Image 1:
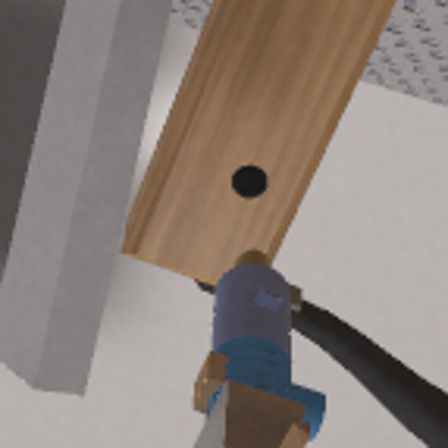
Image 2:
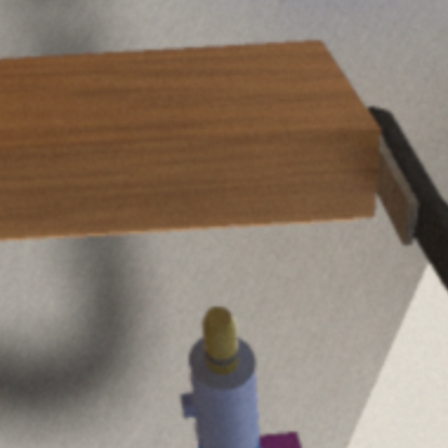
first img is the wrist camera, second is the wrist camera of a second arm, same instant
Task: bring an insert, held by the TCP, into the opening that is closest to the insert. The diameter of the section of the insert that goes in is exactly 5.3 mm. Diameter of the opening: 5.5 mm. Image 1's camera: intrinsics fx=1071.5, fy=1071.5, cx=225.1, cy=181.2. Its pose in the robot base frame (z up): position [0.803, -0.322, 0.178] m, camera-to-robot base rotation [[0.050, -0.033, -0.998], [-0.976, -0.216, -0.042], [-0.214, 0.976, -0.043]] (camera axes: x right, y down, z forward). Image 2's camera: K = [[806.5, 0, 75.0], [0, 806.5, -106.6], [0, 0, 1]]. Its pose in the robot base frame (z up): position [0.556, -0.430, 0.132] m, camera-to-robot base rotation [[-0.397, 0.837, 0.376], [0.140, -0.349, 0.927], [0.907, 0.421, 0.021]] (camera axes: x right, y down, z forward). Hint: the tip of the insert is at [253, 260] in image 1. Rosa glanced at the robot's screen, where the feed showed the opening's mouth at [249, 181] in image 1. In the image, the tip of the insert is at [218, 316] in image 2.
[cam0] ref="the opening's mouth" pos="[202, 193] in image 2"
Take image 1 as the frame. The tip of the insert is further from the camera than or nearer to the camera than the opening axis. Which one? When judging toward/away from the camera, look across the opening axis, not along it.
Further
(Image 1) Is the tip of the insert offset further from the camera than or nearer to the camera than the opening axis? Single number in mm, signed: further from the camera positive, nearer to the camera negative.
+2.4
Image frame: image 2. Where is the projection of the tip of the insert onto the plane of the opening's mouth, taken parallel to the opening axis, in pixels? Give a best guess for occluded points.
[217, 197]
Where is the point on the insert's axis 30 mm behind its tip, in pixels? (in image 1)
[249, 395]
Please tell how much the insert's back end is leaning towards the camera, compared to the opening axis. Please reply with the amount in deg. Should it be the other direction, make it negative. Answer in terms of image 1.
-2.7
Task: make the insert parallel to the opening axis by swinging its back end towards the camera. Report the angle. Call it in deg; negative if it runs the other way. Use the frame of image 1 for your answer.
+2.7
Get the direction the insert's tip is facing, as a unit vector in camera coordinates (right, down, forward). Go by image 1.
[0.04, -0.47, 0.88]
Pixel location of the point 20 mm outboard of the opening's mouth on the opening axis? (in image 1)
[252, 241]
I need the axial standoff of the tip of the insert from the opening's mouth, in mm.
21.7 mm
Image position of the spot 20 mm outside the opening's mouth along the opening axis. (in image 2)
[203, 303]
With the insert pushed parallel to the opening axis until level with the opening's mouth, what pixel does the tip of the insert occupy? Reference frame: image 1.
[251, 194]
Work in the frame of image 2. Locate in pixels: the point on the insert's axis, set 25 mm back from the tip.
[227, 436]
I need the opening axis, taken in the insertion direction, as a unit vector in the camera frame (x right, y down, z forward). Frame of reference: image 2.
[-0.06, -0.95, -0.29]
